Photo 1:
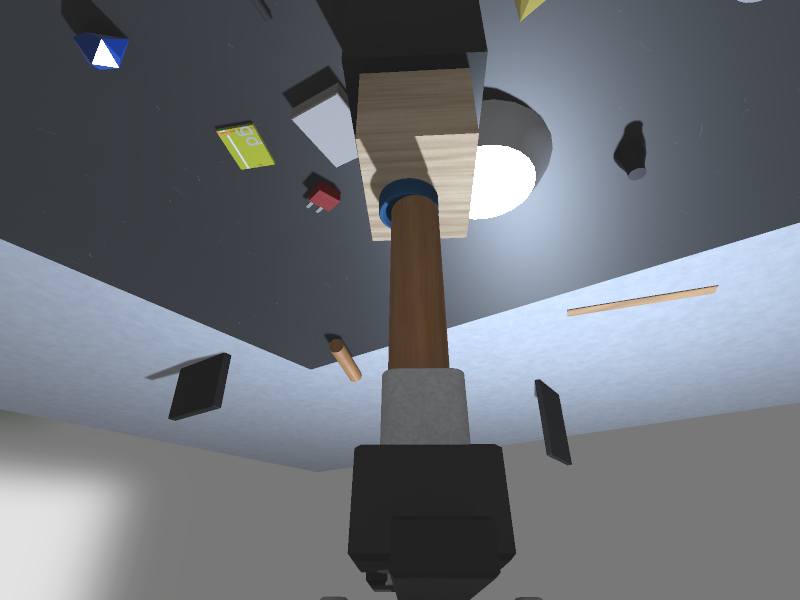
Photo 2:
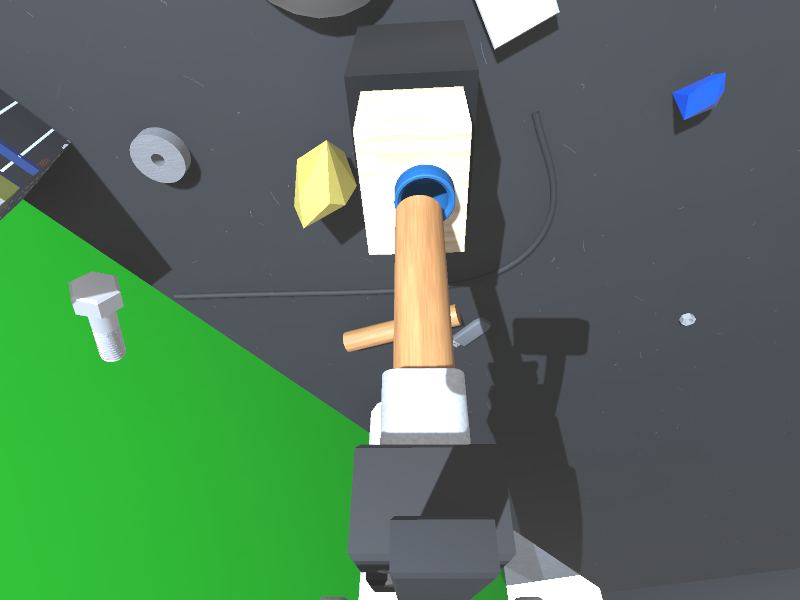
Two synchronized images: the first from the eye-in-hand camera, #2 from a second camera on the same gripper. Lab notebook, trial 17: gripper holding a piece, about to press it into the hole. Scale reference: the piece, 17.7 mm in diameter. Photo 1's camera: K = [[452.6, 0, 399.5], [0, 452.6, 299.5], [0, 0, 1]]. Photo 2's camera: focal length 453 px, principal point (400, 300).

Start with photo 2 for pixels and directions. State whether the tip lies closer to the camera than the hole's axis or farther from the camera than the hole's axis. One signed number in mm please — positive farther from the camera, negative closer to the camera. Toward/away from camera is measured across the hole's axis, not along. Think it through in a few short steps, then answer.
Photo 2: tip at (418, 213), hole at (424, 202)
Photo 1: tip at (414, 213), hole at (408, 214)
Let g be the gap along the axis, d the offset away from photo 2's camera, and s the offset to the right in photo 2
s ≈ -2.4 mm
In photo 2 it looks 3.9 mm out along the axis: 0.55 g + 0.84 d + 0.01 s = 3.9
In photo 1 it looks -0.2 mm out along the axis: 0.76 g - 0.65 d + 0.02 s = -0.2
Solving: g = 2.4 mm, d = 3.1 mm
=> 3.1
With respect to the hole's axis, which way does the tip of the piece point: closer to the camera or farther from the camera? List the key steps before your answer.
Tip at (418, 213)
50 mm back along its center line: (422, 323)
If it were straight, that would be at (421, 310)
The difference has a component of 14.1 px farther from the camera
At about 2.24 px/mm, that's 14.1 / 2.24 = 6.3 mm
Its tail end leans asin(6.3 / 50) = 7° that way, so its tip points closer to the camera
=> closer
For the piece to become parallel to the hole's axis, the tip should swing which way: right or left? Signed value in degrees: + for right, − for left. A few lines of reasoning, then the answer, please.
Tip at (418, 213)
50 mm back along its center line: (422, 323)
If it were straight, that would be at (421, 310)
The difference has a component of 0.1 px right
At about 3.3 px/mm, that's 0.1 / 3.3 = 0.0 mm
Its tail end leans asin(0.0 / 50) = 0° that way
=> 0
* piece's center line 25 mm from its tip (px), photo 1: (416, 263)
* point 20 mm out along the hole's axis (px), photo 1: (409, 256)
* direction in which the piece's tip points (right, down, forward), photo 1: [0.00, -0.79, 0.61]
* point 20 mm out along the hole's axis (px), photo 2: (426, 235)
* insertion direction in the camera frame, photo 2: [0.01, -0.71, 0.70]
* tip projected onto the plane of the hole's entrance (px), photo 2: (418, 209)
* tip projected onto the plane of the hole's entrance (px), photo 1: (414, 208)
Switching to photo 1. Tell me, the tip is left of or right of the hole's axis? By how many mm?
2.3 mm right
